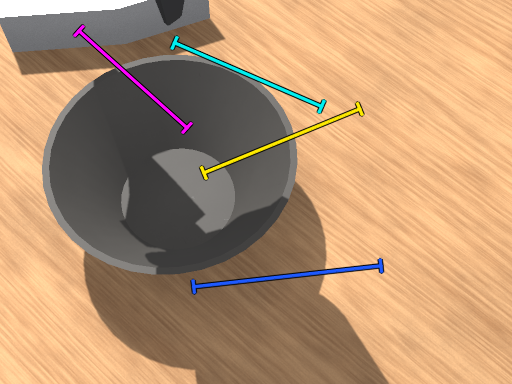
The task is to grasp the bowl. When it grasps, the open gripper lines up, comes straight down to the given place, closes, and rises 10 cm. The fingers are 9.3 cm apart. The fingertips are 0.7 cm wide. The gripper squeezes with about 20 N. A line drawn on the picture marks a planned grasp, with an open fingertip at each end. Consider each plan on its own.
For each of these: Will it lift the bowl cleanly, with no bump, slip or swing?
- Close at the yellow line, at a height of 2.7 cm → No
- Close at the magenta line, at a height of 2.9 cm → No
